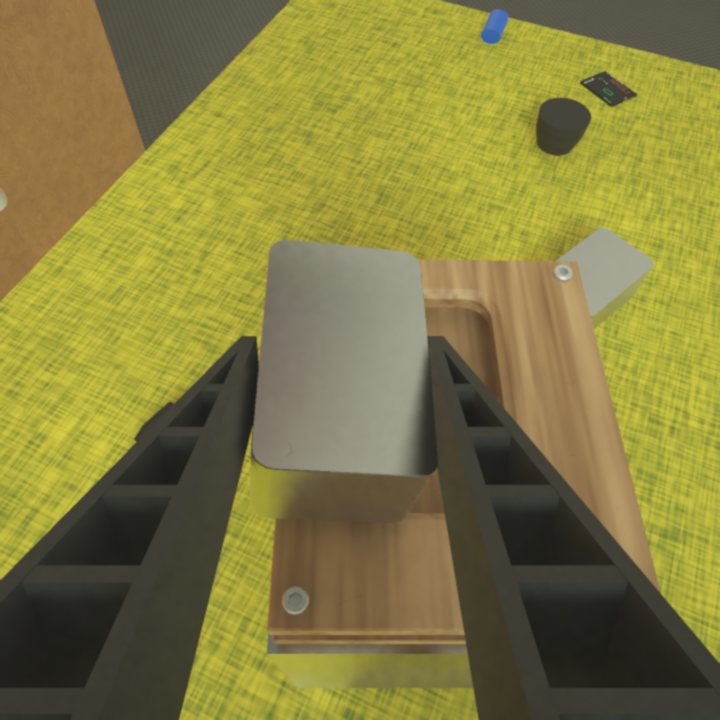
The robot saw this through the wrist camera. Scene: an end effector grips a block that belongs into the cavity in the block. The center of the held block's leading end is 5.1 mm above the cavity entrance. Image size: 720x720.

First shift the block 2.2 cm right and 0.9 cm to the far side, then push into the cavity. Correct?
Not yet. Tilt the block's upper end 8° left and 3° to the near side, pivoting on its lower end. Then make that move, and guide it straight in.
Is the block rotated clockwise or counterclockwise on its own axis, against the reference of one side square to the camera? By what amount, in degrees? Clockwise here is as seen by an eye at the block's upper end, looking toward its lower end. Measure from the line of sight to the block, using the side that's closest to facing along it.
counterclockwise, 11°
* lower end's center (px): [332, 404]
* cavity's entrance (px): [426, 390]
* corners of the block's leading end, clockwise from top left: [266, 306], [397, 317], [411, 523], [247, 517]
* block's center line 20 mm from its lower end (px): [343, 356]
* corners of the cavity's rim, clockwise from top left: [348, 293], [490, 294], [522, 510], [345, 510]
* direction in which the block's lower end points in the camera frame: [-0.16, 0.56, 0.81]
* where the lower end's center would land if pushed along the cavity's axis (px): [332, 414]
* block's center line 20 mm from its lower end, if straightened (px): [330, 359]
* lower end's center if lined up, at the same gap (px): [428, 380]
